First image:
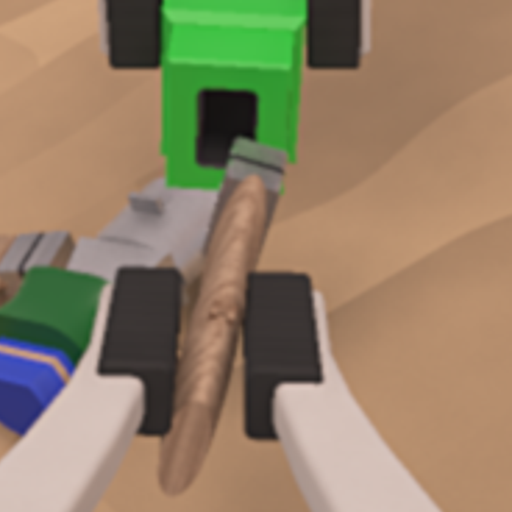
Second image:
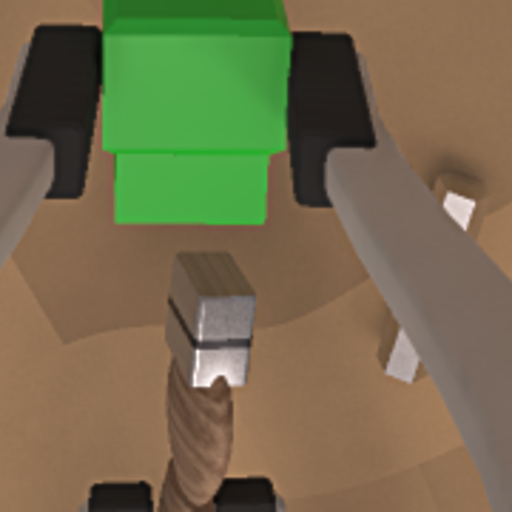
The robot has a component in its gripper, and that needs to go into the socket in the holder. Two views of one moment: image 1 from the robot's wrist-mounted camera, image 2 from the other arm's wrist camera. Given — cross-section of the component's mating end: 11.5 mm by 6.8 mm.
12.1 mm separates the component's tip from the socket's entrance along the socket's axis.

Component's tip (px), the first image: [250, 181]
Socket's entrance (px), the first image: [226, 129]
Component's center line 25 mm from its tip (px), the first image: [224, 289]
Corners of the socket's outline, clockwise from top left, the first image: [200, 89], [256, 93], [252, 168], [197, 165]
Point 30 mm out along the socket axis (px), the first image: [211, 275]
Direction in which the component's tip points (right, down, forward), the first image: [0.14, -0.45, 0.88]
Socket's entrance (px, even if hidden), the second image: [185, 175]
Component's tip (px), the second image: [214, 273]
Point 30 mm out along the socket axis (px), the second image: [177, 403]
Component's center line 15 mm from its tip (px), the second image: [200, 394]
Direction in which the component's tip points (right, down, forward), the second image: [0.10, -0.97, -0.20]
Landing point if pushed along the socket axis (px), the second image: [218, 179]
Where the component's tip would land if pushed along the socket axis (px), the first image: [255, 127]
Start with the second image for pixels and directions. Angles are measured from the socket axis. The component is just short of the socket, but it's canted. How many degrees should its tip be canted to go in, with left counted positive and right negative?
+4°
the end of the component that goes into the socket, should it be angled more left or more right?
left
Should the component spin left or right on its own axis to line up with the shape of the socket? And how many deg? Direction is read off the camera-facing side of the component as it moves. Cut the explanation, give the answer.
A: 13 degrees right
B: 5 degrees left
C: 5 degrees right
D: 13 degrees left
D
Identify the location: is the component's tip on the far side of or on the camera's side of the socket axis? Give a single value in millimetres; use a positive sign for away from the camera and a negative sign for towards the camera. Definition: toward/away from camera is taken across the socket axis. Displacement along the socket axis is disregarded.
-0.4
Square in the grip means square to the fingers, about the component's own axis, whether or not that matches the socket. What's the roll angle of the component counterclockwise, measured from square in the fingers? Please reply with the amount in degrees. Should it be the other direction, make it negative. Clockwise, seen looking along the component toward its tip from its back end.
-13
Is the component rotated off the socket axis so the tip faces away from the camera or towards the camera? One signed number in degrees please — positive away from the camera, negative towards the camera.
7
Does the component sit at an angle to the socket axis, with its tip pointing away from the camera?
Yes
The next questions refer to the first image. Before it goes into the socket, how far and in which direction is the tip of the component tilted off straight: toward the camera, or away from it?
7° away from the camera
